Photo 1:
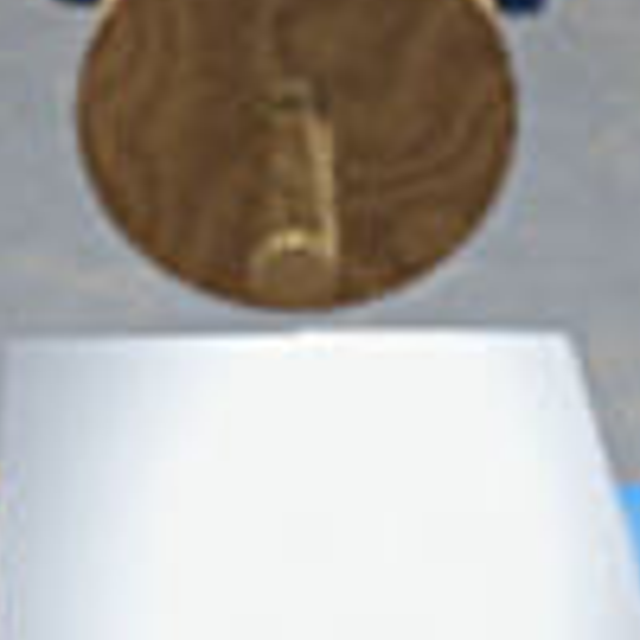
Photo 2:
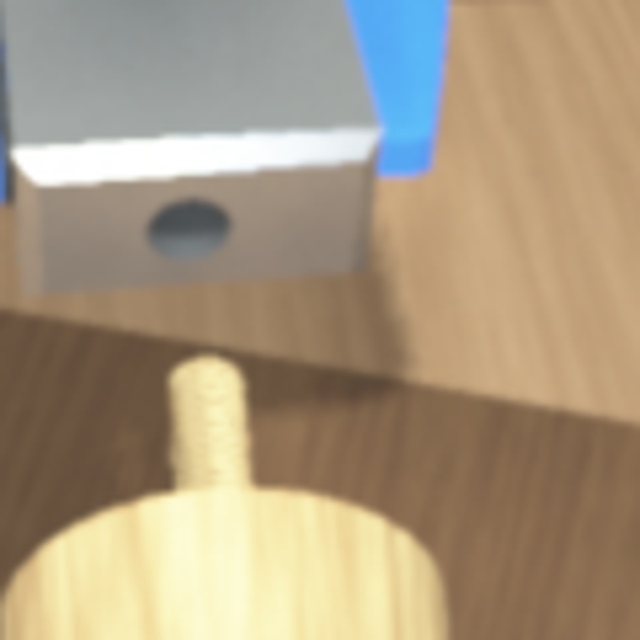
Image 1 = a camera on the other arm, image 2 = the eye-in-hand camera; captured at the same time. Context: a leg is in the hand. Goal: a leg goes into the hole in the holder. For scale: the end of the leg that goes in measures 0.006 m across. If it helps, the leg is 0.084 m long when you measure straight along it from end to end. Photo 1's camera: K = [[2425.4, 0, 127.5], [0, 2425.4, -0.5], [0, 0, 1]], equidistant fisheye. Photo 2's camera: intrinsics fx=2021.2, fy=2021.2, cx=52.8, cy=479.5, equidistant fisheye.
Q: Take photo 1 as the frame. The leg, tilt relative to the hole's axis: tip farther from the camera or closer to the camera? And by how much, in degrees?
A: closer, 1 degree
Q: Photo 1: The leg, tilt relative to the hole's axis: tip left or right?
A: left
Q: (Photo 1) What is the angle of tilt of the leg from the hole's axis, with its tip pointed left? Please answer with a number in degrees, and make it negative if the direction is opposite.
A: 4
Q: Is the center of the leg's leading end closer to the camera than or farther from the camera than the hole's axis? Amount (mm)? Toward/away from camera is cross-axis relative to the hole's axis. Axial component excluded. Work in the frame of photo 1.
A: closer, 0.9 mm
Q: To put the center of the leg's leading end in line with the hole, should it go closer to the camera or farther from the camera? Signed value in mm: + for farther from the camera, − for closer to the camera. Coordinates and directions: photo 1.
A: 0.9
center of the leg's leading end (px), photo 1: [294, 278]
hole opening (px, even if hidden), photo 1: [299, 450]
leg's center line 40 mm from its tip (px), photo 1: [297, 33]
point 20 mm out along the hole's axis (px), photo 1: [281, 282]
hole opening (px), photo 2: [188, 229]
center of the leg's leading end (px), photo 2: [206, 382]
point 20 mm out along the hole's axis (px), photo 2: [217, 402]
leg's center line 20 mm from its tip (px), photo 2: [220, 583]
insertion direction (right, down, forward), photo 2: [-0.07, -0.78, 0.62]
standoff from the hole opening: 18.6 mm
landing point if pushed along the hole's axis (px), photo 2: [179, 221]
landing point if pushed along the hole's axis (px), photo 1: [314, 435]
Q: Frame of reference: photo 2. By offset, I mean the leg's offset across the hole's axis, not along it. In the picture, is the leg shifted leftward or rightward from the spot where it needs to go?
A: It's shifted leftward.
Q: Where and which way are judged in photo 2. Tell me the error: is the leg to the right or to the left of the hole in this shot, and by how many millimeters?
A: To the left, 0.7 millimeters
